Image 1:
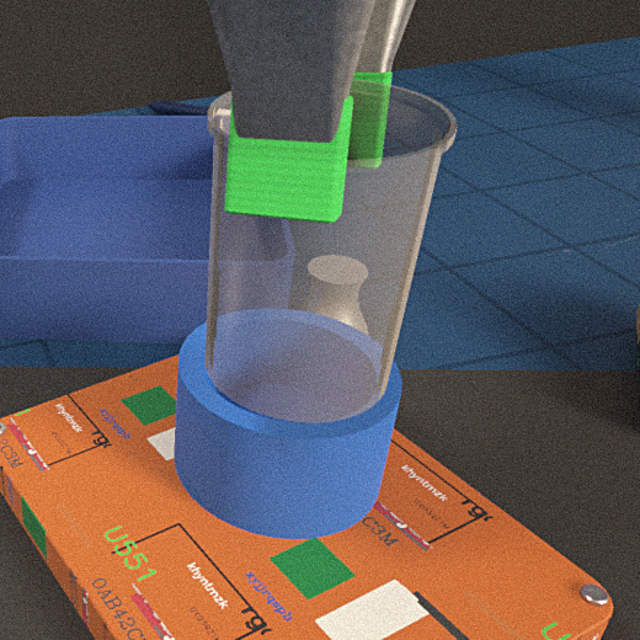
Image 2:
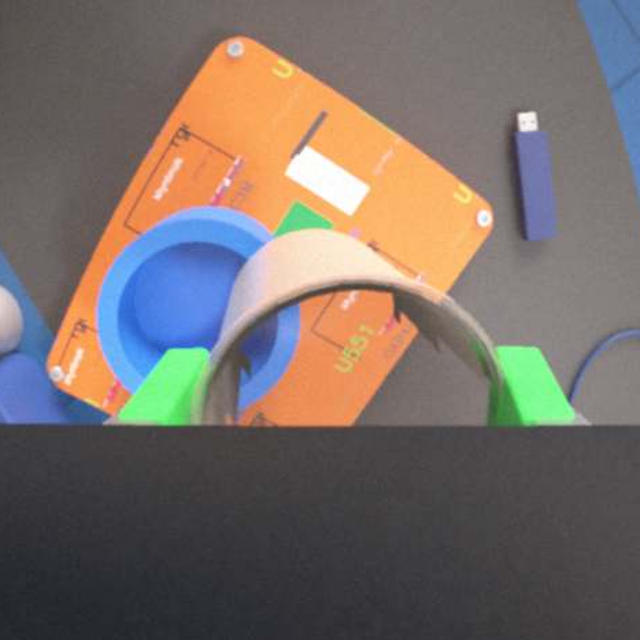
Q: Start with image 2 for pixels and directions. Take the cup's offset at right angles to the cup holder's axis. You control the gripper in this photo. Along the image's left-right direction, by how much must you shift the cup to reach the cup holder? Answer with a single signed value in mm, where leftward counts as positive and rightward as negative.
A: +29.5 mm
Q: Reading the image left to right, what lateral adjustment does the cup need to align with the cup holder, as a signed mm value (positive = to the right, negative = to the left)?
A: -29.5 mm
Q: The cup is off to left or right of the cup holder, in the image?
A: Right
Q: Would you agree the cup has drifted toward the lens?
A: Yes
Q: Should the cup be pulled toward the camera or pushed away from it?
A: pushed
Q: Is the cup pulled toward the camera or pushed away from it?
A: pulled
